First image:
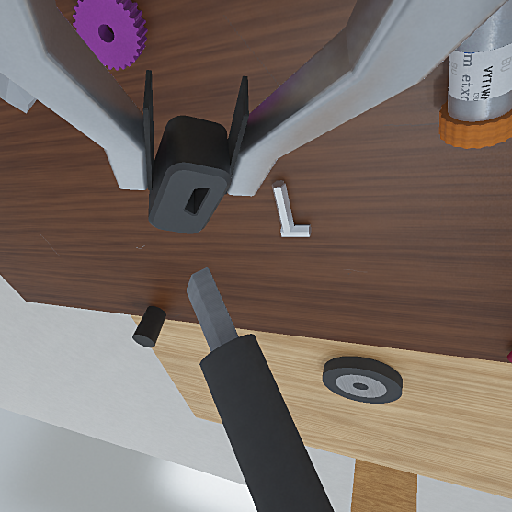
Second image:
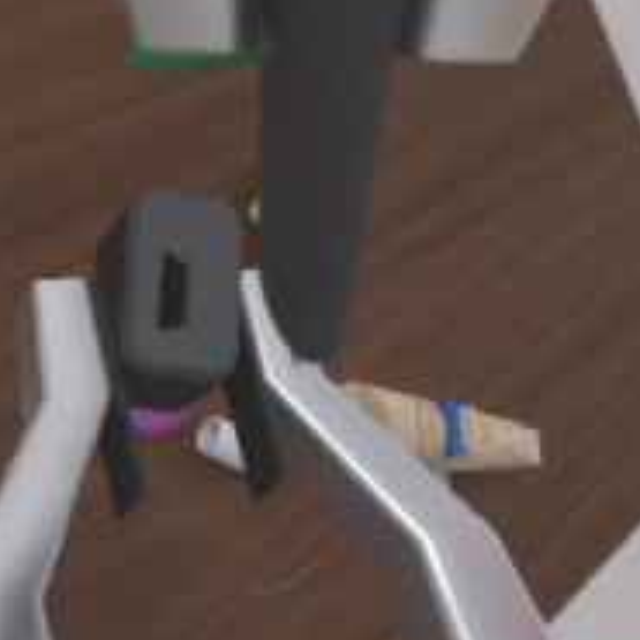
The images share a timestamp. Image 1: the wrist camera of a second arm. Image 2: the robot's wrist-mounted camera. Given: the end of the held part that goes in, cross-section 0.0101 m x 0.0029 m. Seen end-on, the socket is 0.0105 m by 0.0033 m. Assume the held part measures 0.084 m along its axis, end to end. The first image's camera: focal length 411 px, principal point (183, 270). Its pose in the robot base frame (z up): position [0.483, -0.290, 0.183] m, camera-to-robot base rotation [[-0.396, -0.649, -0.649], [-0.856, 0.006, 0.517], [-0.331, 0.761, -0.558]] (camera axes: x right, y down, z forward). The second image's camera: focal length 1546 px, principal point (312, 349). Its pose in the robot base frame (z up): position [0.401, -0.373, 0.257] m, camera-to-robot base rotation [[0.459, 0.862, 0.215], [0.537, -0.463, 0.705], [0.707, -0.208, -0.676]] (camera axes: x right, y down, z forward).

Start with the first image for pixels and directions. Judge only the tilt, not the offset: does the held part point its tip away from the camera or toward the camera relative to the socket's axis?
toward
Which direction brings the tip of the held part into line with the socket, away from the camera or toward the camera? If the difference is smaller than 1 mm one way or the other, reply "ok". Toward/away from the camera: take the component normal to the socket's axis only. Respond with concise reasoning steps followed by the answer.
The first image: tip at (196, 280), socket at (195, 201)
The second image: tip at (298, 323), socket at (174, 291)
Let g be the gap along the axis, d the offset away from the first image's camera, and s the offset to the right in the first image
s ≈ -0.5 mm
In the first image it looks 13.8 mm out along the axis: 0.78 g + 0.62 d = 13.8
In the second image it looks 11.9 mm across the axis (right is positive): -0.85 d - 0.53 s = 11.9
Solving: g = 28.6 mm, d = -13.7 mm
=> away
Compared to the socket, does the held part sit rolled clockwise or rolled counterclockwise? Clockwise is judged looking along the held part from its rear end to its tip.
counterclockwise
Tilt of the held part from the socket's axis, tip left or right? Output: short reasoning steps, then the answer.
Tip at (196, 280)
30 mm back along its center line: (268, 452)
If it were straight, that would be at (202, 466)
The difference has a component of 68.7 px right
At about 6.79 px/mm, that's 68.7 / 6.79 = 10.1 mm
Its rear end leans asin(10.1 / 30) = 20° that way, so its tip points left
=> left
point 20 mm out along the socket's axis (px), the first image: (198, 274)
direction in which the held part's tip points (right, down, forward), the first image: [-0.36, -0.87, 0.34]
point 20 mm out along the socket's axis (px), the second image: (230, 235)
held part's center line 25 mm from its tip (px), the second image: (307, 226)
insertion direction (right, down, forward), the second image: [-0.40, 0.29, 0.87]
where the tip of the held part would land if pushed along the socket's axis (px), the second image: (208, 394)
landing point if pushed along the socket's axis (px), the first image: (192, 160)
